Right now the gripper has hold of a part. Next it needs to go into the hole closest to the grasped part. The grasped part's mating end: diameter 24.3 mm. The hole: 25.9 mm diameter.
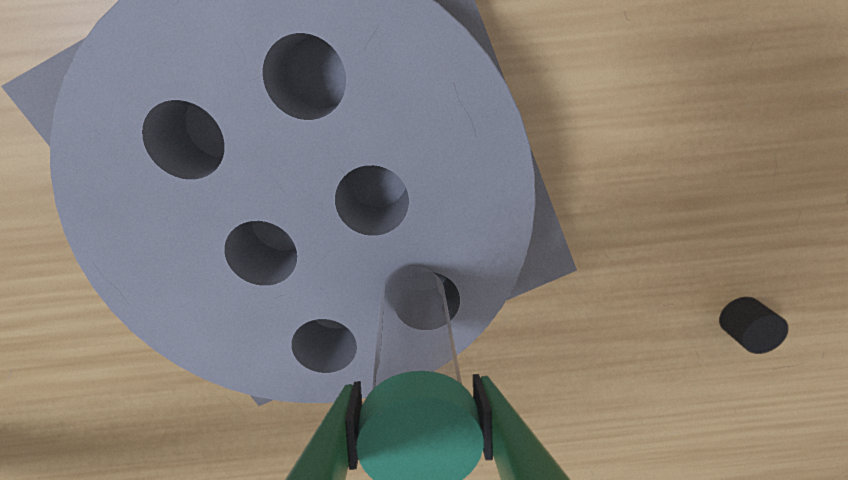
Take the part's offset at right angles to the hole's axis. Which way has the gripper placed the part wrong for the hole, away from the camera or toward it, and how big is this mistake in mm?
Toward the camera, 5.1 mm.

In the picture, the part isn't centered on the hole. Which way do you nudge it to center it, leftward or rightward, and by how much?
Rightward, 5.2 mm

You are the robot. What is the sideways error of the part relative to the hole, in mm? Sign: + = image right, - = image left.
-5.2 mm
